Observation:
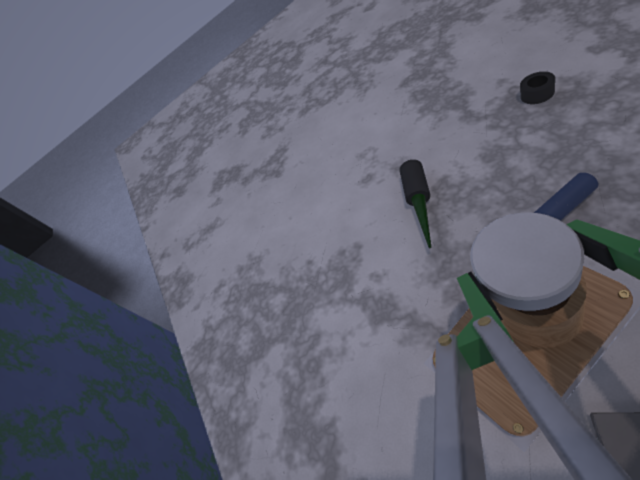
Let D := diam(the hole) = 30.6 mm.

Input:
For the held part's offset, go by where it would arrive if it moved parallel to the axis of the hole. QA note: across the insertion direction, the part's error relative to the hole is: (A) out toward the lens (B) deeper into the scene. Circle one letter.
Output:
A
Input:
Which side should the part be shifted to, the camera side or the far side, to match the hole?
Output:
The far side, 1.4 mm.
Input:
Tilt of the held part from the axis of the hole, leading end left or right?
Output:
Left
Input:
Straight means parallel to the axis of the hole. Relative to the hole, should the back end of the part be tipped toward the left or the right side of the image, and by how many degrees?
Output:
Toward the left side, 2.4 degrees
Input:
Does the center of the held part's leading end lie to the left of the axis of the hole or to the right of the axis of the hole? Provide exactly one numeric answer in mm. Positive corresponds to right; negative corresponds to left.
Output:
-3.4
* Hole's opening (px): (534, 285)
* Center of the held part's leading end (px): (526, 287)
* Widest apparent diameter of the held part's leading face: 57 px
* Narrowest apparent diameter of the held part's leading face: 45 px
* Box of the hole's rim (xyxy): [500, 258, 571, 315]
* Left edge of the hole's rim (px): (500, 289)
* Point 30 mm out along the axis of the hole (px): (529, 259)
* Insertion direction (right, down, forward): [0.50, 0.47, 0.72]
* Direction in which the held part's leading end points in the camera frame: [0.46, 0.49, 0.74]
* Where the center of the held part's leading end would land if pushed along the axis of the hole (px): (527, 289)
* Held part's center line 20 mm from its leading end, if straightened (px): (522, 270)
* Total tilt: 2.5°
